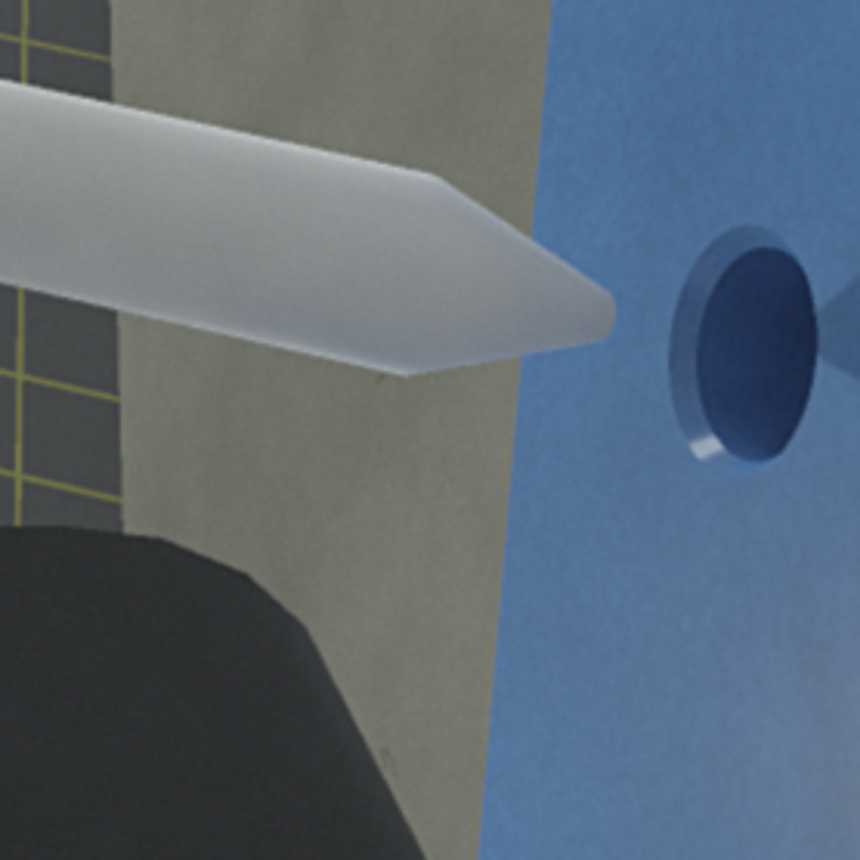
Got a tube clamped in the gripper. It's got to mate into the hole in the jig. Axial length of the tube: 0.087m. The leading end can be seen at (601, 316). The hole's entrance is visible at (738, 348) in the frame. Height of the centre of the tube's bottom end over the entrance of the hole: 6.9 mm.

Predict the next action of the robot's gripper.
It's lined up and straight, so push it straight in.
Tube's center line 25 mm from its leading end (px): (119, 207)
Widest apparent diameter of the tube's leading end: 51 px
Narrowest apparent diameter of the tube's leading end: 27 px
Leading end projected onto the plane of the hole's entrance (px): (739, 346)
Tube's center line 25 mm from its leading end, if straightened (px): (118, 208)
